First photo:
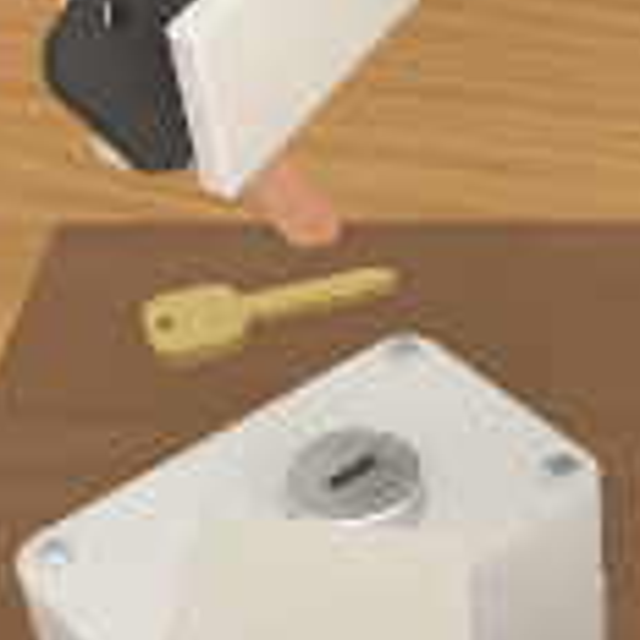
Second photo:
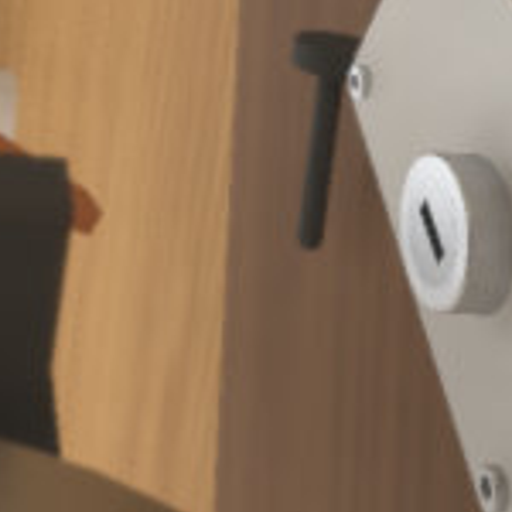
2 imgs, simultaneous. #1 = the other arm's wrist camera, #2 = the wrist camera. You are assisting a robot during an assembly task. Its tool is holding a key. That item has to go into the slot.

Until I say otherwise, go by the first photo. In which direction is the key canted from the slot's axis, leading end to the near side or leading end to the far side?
Far side

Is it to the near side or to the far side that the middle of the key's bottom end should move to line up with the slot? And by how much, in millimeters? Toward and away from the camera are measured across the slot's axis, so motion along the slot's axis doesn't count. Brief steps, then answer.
The first photo: leading end at (331, 233), slot at (352, 472)
The second photo: leading end at (96, 224), slot at (432, 231)
Let g be the gap along the axis, d the offset away from the first photo's camera, and s the offset to the right in the first photo
s ≈ 1.4 mm
In the first photo it looks 30.6 mm out along the axis: 0.74 g + 0.68 d = 30.6
In the second photo it looks 40.0 mm out along the axis: 0.91 g - 0.42 d - 0.02 s = 40.0
Solving: g = 43.1 mm, d = -1.9 mm
So: 1.9 mm to the far side

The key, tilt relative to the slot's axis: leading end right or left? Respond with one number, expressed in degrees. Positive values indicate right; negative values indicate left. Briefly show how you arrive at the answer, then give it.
Leading end at (331, 233)
30 mm back along its center line: (183, 89)
If it were straight, that would be at (304, 29)
The difference has a component of 128.1 px left
At about 8.54 px/mm, that's 128.1 / 8.54 = 15.0 mm
Its back end leans asin(15.0 / 30) = 30° that way, so its leading end points right
So: 30

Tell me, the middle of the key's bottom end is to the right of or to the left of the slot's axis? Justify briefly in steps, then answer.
Leading end at (331, 233), slot at (352, 472)
Gap along the axis ≈ 43.3 mm
Pushed straight in, it lands at (364, 480)
Its miss has a component of 10.0 px right
Scale that way ≈ 7.14 px/mm
Offset = 10.0 / 7.14 = 1.4 mm
So: Right

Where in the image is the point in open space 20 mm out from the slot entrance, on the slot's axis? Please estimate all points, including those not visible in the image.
(338, 364)

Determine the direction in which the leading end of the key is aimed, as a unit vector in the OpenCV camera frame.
[0.56, 0.54, 0.63]

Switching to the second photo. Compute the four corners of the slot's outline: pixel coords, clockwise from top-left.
(426, 197), (445, 253), (438, 265), (419, 209)

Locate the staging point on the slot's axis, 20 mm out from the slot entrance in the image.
(280, 222)

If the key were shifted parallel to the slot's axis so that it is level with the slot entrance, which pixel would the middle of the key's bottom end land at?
(426, 242)

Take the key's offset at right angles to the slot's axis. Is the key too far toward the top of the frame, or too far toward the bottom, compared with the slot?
Too far toward the bottom
